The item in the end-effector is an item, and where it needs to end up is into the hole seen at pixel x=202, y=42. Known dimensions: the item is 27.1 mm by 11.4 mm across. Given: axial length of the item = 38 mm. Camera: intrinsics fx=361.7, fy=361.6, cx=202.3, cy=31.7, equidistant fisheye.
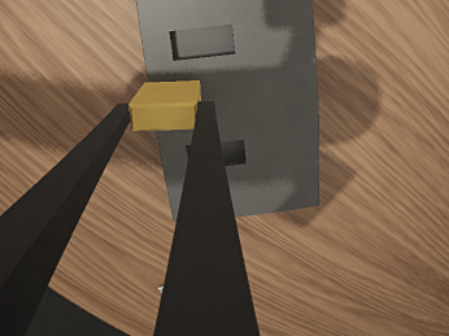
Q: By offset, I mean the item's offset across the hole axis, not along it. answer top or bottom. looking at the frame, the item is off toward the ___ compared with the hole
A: bottom
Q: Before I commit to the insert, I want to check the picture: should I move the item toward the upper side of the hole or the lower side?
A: Move it toward the upper side in the picture.
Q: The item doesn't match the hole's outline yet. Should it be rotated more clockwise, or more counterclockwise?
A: It should be rotated more counterclockwise.
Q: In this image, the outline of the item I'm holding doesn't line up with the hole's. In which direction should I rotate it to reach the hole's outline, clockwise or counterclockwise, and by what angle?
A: Counterclockwise, 4°.
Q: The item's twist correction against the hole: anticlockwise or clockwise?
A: The twist correction is anticlockwise.
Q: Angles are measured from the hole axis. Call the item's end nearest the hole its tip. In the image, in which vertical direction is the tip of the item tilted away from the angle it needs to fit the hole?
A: Down
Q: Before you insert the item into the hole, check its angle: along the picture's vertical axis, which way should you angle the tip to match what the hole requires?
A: Up
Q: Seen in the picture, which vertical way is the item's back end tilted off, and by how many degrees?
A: Up, 2°
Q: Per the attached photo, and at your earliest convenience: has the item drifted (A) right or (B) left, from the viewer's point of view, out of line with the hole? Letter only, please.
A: B
